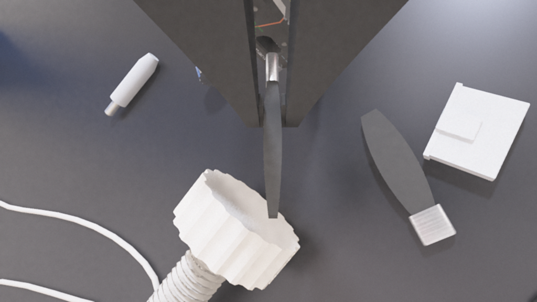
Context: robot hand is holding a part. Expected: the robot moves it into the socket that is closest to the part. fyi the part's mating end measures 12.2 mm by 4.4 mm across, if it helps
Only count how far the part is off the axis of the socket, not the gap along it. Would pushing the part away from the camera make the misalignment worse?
No
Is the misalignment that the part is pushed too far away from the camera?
No
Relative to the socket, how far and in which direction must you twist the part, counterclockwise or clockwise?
Twist it 26° counterclockwise.
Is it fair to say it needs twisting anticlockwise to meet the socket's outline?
Yes
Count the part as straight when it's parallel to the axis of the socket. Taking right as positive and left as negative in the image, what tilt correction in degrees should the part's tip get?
5°
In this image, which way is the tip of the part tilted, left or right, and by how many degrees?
Left, 5 degrees
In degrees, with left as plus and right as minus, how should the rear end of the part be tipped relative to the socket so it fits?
+5°
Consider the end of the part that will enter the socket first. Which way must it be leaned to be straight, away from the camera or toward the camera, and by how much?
Toward the camera, 9°
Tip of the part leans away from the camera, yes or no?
Yes
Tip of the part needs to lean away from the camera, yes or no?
No
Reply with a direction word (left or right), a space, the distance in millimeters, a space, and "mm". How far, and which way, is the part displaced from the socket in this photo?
right 2 mm
